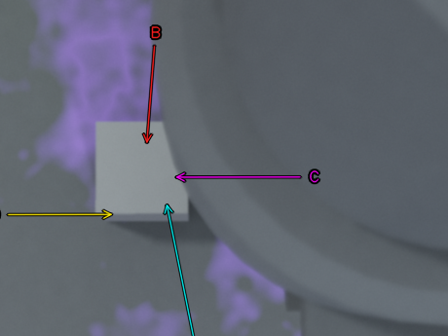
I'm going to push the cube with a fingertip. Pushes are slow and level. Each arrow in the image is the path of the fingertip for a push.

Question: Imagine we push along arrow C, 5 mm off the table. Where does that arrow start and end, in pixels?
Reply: From (300, 177) to (176, 177)

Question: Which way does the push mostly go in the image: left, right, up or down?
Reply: left

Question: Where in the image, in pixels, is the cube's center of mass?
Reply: (144, 173)

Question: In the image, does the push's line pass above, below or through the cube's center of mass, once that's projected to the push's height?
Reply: Through it

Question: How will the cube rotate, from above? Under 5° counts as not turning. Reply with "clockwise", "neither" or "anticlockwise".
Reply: neither
